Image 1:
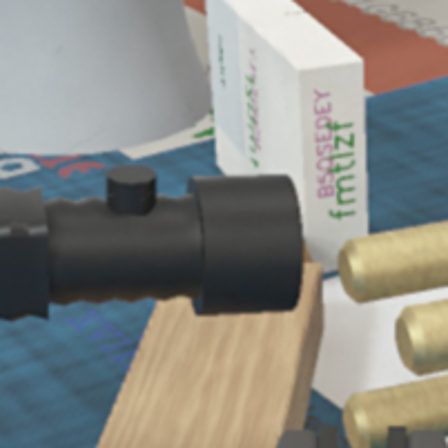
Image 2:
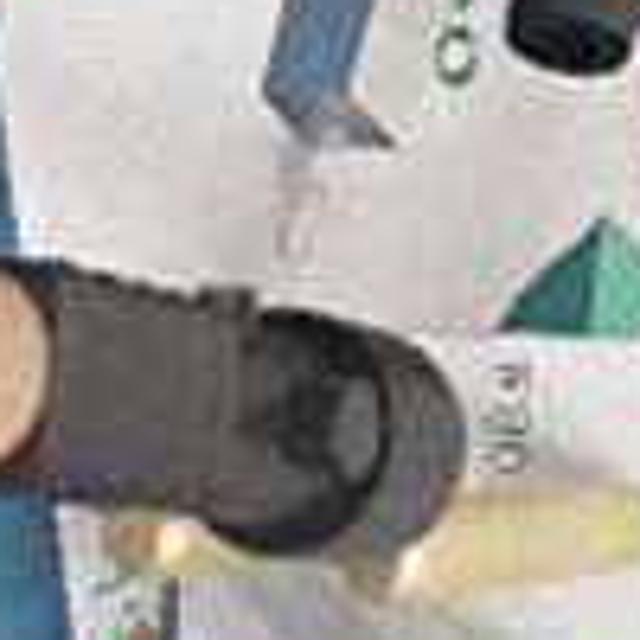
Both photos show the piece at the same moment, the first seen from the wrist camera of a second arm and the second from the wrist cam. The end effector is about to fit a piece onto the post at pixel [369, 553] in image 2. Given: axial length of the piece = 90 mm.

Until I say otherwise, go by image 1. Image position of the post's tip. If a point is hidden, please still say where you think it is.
(345, 273)

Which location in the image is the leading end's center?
(290, 242)

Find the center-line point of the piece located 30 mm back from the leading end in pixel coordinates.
(78, 251)

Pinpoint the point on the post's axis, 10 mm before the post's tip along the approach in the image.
(277, 285)

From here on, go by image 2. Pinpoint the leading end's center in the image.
(356, 446)

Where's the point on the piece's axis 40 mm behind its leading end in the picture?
(98, 396)

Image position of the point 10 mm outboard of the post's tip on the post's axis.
(304, 560)

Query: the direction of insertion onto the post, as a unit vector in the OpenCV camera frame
[0.62, 0.02, 0.78]

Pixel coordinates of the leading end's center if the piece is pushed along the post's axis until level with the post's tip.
(389, 445)

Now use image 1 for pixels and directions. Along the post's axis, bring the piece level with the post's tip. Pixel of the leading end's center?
(323, 237)

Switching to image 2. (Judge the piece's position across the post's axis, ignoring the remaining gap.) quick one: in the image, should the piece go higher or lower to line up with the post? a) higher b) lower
b

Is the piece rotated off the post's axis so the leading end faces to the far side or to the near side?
far side

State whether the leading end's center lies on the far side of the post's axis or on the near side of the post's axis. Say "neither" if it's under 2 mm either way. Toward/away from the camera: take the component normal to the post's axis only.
near side

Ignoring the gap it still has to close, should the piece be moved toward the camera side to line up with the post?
No

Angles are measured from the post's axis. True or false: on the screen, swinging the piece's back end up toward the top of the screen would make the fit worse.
True

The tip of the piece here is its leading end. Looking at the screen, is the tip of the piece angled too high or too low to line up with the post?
Too low

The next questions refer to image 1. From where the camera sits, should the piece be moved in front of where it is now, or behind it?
in front

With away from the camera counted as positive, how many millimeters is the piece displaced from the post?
7.5 mm
